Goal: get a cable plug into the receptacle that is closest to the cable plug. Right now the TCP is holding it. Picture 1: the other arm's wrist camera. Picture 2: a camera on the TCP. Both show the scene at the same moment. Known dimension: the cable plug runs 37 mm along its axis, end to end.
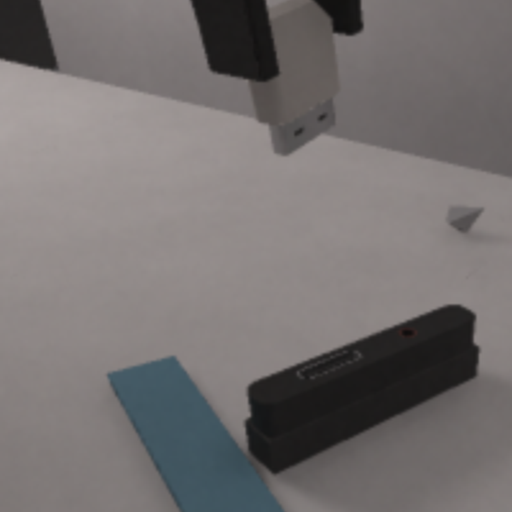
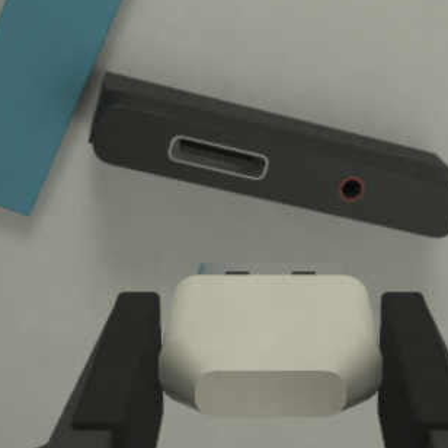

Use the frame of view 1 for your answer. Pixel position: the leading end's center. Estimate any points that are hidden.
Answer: (305, 138)

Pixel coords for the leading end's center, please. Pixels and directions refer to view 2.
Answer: (270, 277)

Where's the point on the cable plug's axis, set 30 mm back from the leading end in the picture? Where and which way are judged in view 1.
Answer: (287, 34)

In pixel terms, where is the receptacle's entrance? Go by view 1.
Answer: (329, 364)

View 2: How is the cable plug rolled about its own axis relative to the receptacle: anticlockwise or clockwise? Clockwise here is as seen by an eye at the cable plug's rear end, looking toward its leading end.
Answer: anticlockwise

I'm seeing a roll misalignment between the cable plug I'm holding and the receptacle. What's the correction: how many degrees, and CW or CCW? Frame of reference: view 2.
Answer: 17° CW

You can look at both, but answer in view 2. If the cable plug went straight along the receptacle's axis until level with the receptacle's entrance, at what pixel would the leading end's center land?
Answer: (223, 138)

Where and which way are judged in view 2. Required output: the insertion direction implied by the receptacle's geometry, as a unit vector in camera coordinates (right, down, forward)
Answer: [-0.16, -0.24, 0.96]

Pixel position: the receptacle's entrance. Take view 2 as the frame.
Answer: (218, 158)

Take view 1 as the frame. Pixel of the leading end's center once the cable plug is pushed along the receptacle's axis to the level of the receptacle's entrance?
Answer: (320, 358)

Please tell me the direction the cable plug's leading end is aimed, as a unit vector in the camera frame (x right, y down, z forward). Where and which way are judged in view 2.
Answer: [0.00, -0.23, 0.97]

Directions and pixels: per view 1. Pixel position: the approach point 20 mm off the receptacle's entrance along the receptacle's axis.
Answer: (327, 320)

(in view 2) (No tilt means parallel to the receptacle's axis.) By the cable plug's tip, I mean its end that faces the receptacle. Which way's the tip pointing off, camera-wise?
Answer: Away from the camera.

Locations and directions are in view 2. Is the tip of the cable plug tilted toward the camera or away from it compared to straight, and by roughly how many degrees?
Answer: Away from the camera, 3°

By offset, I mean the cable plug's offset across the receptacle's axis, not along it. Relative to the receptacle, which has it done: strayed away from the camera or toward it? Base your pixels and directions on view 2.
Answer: toward

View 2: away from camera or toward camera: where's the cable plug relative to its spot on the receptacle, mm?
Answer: toward camera, 5.1 mm

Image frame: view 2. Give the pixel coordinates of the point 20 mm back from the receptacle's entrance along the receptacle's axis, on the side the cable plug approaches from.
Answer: (226, 183)

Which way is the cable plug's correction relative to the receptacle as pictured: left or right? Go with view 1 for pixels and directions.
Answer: Right

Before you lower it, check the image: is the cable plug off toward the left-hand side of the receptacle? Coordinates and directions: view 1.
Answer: Yes
